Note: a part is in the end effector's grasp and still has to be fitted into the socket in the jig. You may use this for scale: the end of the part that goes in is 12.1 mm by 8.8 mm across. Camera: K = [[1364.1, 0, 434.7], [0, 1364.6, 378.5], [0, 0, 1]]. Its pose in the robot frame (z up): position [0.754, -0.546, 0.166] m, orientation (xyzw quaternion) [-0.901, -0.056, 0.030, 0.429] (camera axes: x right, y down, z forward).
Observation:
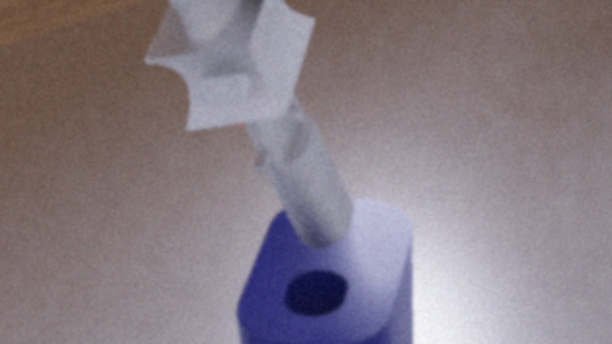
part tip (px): (328, 222)
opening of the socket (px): (316, 292)
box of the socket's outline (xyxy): [283, 269, 348, 316]
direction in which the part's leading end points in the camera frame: [0.29, 0.61, 0.74]
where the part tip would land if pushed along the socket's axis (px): (332, 284)
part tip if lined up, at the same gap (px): (311, 231)

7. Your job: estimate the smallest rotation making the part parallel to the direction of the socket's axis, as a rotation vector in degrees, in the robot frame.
[-13, 15, 0]

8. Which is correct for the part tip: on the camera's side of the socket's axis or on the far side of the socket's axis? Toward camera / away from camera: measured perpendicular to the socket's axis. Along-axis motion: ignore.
far side

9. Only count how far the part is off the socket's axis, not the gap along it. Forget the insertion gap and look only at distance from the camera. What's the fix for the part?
Move it toward the camera.

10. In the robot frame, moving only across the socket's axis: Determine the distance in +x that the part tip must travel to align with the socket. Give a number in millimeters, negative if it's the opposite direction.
-2.2

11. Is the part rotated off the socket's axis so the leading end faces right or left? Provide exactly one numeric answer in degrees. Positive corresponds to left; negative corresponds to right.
-18

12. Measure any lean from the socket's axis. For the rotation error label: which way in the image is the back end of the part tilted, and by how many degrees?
Left, 18°

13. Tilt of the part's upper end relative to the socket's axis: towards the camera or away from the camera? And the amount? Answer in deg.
towards, 10°

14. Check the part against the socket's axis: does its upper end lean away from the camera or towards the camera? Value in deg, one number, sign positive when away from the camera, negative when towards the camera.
-10

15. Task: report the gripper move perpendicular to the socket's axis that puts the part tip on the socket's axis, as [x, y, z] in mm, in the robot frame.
[-2.2, -2.8, 0.0]
